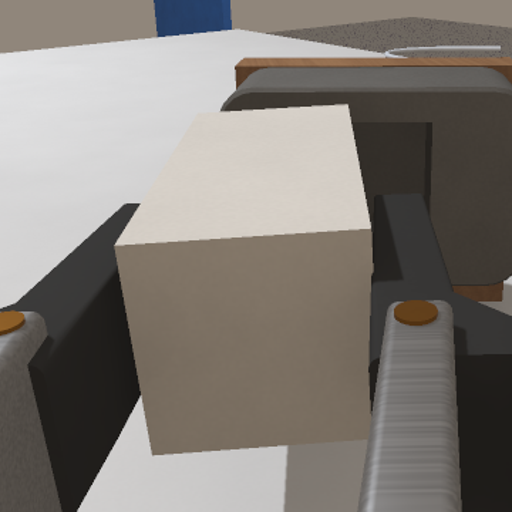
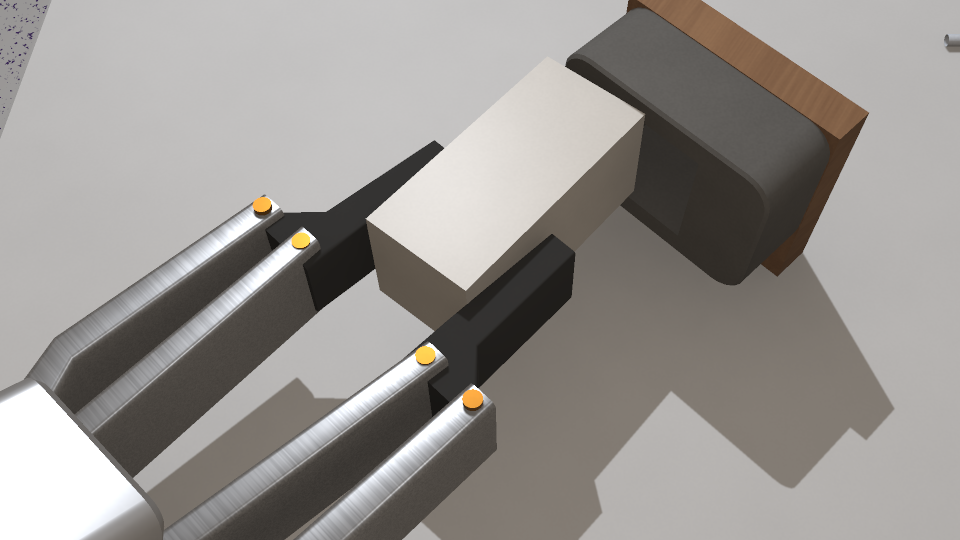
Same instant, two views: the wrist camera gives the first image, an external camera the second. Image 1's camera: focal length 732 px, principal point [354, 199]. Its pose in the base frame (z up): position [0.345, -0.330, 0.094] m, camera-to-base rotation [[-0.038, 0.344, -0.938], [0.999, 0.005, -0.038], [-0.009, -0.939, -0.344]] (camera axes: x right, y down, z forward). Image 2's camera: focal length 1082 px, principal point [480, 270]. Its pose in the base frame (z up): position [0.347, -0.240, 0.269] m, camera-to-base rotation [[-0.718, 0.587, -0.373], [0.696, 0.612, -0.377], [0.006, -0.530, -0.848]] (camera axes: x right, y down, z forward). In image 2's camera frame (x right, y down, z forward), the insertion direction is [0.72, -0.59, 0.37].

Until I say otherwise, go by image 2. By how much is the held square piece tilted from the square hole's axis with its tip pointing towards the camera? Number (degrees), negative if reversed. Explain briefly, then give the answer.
Tip at [591, 125]
50 mm back along its center line: [469, 242]
If it were straight, that would be at [456, 232]
The difference has a component of 2.5 px nearer to the camera
At about 1.51 px/mm, that's 2.5 / 1.51 = 1.7 mm
Its rear end leans asin(1.7 / 50) = 2° that way, so its tip points further from the camera
So: -2
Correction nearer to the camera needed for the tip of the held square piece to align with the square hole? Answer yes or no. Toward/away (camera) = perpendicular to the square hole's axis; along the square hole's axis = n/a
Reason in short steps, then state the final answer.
Image 2: tip at [591, 125], square hole at [641, 166]
Image 1: tip at [279, 179], square hole at [358, 192]
Let g be the gap along the axis, d the offset away from image 2's camera, and s the offset downward in image 2
s ≈ -17.0 mm
In image 2 it looks 3.1 mm out along the axis: 0.85 g + 0.53 d + 0.02 s = 3.1
In image 1 it looks -1.2 mm out along the axis: 0.34 g + 0.89 d + 0.3 s = -1.2
Solving: g = 1.7 mm, d = 3.7 mm
So: yes
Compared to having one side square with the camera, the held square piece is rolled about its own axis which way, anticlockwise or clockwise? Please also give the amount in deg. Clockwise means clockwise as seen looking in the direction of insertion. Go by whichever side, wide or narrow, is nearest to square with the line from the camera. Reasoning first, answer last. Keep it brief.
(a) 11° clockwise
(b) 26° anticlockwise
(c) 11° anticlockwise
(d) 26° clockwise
Across its tip, its midline runs from [546, 97] to [639, 154]
Square to the camera, that would run from [551, 82] to [632, 167]
So it's rolled about 26° anticlockwise
So: b
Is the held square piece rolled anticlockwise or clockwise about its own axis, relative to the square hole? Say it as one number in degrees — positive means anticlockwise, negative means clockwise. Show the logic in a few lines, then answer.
Across its tip, its midline runs from [546, 97] to [639, 154]
Matched to the square hole, that would run from [546, 95] to [639, 155]
So it's rolled about 2° anticlockwise
So: 2
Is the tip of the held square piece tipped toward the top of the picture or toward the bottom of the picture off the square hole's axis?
up
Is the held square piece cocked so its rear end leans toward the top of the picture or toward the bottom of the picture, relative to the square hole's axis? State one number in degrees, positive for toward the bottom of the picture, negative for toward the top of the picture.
5
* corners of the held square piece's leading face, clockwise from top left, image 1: [197, 113], [347, 104], [355, 240], [215, 250]
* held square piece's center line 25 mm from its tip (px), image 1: [273, 222]
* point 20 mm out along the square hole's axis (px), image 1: [354, 227]
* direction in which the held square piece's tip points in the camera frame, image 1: [-0.05, -0.35, 0.94]
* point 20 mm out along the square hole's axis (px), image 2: [590, 209]
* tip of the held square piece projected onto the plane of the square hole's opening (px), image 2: [595, 121]
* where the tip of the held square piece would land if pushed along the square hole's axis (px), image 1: [280, 177]
